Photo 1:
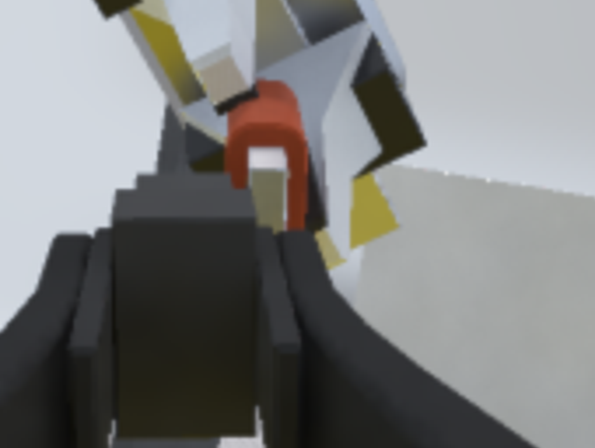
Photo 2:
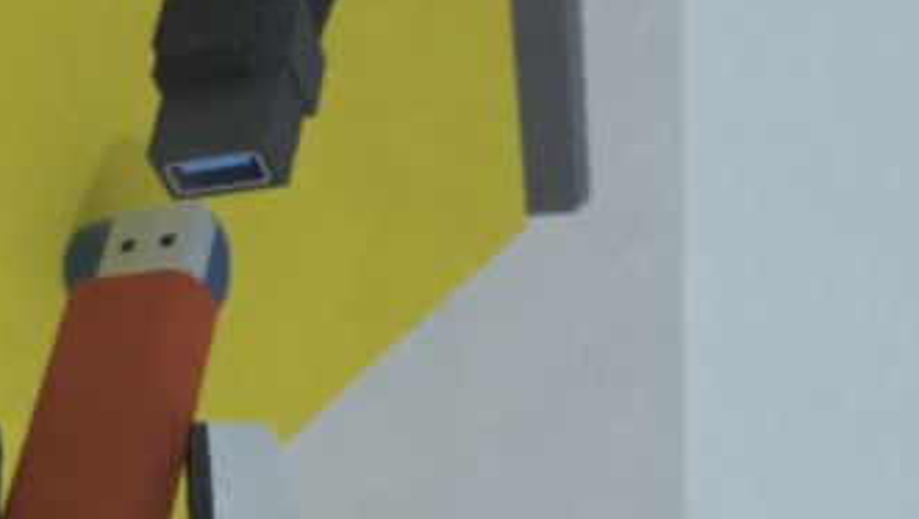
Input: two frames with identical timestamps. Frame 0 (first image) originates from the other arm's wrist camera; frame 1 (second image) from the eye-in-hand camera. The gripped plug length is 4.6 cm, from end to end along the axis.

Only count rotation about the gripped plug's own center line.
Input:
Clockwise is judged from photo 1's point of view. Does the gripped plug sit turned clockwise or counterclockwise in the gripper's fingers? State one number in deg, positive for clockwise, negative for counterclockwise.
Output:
29

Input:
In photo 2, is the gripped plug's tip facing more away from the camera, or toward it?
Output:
Away

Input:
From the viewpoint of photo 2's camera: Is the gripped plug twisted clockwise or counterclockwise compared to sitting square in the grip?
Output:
Counterclockwise

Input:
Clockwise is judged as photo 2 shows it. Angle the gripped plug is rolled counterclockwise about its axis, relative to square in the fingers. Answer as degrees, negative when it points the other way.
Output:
29

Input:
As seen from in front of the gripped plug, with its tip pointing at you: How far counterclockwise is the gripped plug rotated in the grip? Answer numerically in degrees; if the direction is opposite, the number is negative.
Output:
-29
